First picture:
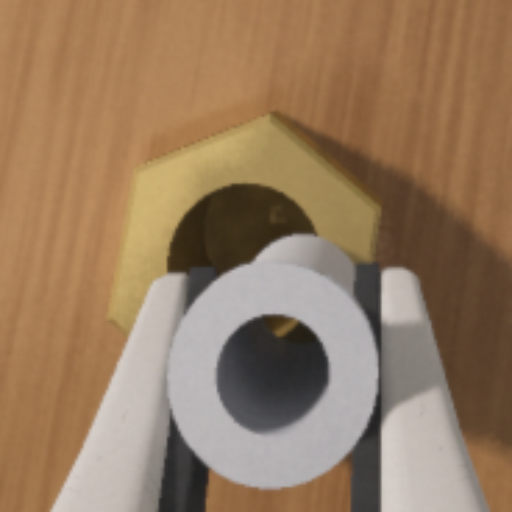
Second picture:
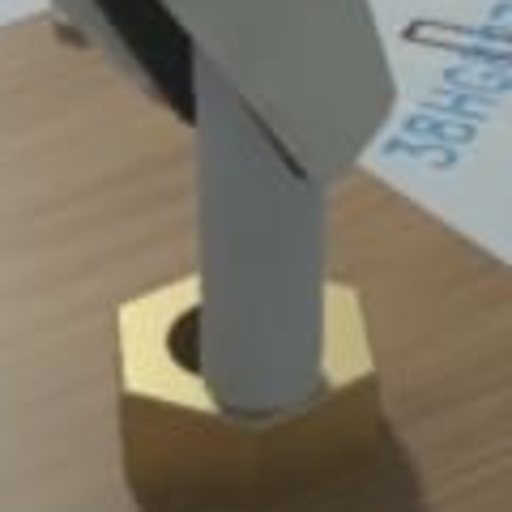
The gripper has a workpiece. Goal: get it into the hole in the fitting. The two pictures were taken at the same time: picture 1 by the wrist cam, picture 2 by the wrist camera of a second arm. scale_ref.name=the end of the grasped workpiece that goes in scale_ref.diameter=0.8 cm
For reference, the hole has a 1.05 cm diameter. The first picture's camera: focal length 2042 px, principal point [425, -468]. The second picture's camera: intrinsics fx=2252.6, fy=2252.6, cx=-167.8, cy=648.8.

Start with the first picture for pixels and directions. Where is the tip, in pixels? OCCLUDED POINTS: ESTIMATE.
[302, 297]
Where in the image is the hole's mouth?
[244, 264]
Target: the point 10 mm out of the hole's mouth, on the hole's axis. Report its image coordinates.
[233, 280]
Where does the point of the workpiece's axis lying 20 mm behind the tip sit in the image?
[286, 337]
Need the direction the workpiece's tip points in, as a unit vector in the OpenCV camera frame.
[-0.01, 0.25, 0.97]
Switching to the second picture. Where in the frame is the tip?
[261, 373]
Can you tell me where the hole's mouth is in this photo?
[242, 338]
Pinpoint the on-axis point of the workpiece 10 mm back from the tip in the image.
[261, 246]
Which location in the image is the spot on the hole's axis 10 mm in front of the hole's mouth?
[241, 212]
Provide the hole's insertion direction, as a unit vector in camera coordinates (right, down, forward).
[0.13, 0.72, 0.68]
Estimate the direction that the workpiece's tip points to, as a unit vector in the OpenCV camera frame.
[0.13, 0.72, 0.68]
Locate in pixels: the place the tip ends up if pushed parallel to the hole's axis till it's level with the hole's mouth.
[261, 375]
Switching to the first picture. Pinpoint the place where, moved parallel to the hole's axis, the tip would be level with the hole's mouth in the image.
[302, 296]
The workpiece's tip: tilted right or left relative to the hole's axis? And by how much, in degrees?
0.0°
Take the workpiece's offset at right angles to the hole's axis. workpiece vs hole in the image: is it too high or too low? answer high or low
low
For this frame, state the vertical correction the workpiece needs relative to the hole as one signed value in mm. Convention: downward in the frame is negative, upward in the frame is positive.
+2.1 mm
